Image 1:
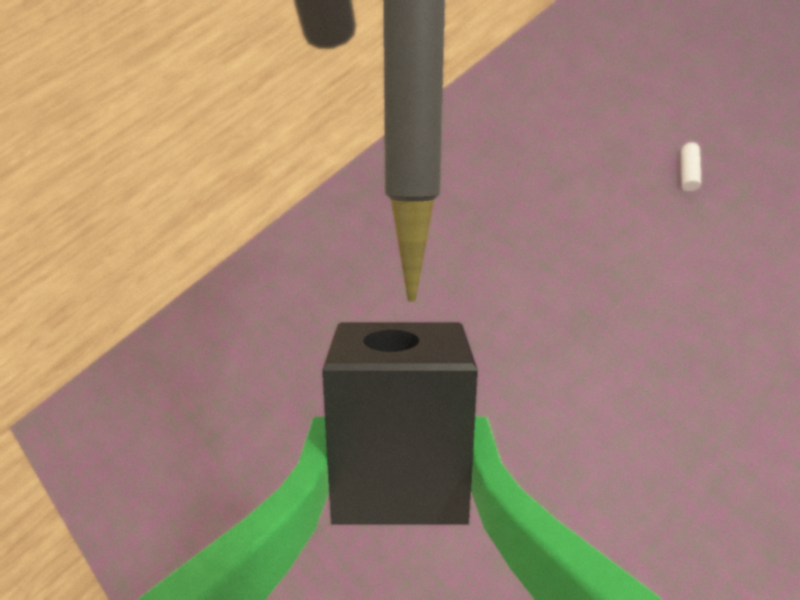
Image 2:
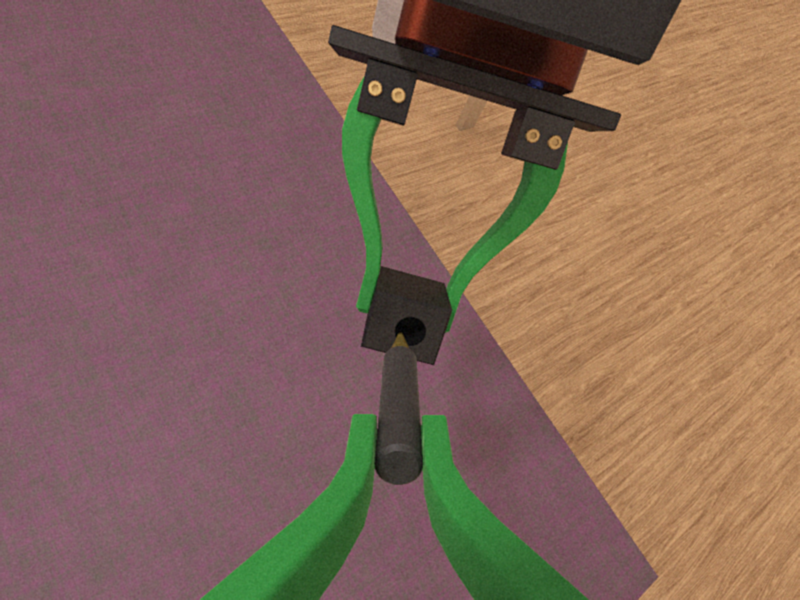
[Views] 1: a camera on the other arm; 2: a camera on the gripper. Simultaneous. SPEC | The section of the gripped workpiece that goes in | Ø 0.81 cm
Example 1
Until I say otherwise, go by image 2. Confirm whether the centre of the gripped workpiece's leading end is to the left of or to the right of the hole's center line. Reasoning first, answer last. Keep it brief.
Tip at (400, 335), hole at (410, 331)
Gap along the axis ≈ 8.7 mm
Pushed straight in, it lands at (400, 326)
Its miss has a component of 9.9 px to the left
Scale that way ≈ 2.79 px/mm
Offset = 9.9 / 2.79 = 3.5 mm
=> left

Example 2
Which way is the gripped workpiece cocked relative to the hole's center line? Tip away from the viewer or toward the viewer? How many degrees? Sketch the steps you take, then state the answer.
If it were straight, the gripped workpiece would be seen about 22° from end-on
It's seen about 22° from end-on
Its tail end leans 22 - 22 = 0°
=> 0°

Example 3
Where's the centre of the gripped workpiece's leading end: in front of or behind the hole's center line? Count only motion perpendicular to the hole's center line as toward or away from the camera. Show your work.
Image 2: tip at (400, 335), hole at (410, 331)
Image 1: tip at (411, 300), hole at (391, 340)
Let g be the gap along the axis, d the offset away from image 2's camera, and s the offset to the right in image 2
s ≈ -3.6 mm
In image 2 it looks 1.2 mm out along the axis: 0.37 g + 0.93 d + 0.03 s = 1.2
In image 1 it looks 7.6 mm out along the axis: 0.92 g + 0.38 d - 0.11 s = 7.6
Solving: g = 8.7 mm, d = -2.0 mm
=> in front

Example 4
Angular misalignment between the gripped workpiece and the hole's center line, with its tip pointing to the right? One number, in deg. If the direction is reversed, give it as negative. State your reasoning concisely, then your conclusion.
Tip at (400, 335)
50 mm back along its center line: (399, 413)
If it were straight, that would be at (399, 413)
The difference has a component of 0.0 px to the left
At about 4.11 px/mm, that's 0.0 / 4.11 = 0.0 mm
Its tail end leans asin(0.0 / 50) = 0° that way
=> 0
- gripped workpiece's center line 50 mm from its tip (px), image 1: (414, 7)
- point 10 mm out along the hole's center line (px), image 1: (391, 292)
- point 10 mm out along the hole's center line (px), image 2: (410, 342)
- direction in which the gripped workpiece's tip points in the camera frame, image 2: [0.01, -0.31, 0.95]
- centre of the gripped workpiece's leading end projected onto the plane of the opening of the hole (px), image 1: (411, 342)
